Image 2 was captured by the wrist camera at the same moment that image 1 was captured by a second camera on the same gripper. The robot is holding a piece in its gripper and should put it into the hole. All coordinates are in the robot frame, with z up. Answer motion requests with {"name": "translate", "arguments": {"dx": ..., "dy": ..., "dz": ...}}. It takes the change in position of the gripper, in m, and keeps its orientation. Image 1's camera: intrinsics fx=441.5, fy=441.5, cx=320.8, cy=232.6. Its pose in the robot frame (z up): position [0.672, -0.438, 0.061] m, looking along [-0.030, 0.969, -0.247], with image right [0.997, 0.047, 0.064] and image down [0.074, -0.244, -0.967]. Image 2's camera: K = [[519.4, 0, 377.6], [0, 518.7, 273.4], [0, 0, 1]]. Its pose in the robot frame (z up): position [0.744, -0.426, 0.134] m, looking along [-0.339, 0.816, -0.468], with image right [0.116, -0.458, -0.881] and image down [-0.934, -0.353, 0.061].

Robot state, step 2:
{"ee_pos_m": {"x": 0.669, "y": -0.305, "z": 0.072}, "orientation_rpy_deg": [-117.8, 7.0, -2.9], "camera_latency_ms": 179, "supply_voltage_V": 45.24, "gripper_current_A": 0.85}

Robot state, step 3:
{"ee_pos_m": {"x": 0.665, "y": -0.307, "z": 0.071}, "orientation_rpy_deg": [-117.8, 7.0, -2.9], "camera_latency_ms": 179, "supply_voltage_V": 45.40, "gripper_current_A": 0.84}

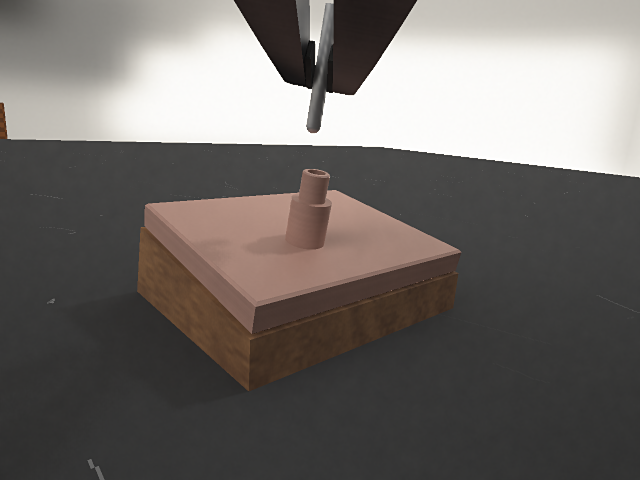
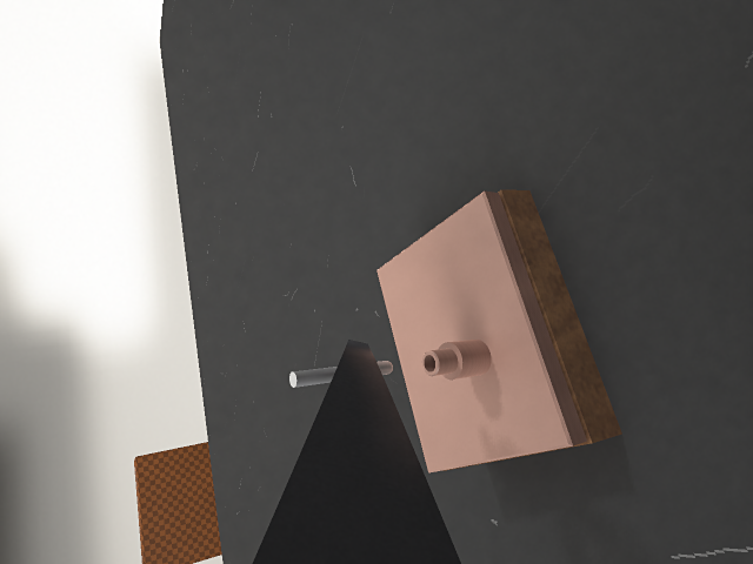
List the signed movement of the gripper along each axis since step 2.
{"x": -0.004, "y": -0.002, "z": -0.001}
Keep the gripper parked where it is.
{"name": "translate", "arguments": {"dx": 0.000, "dy": 0.000, "dz": 0.000}}
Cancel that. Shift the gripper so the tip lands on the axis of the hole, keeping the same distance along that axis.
{"name": "translate", "arguments": {"dx": 0.003, "dy": -0.006, "dz": -0.001}}
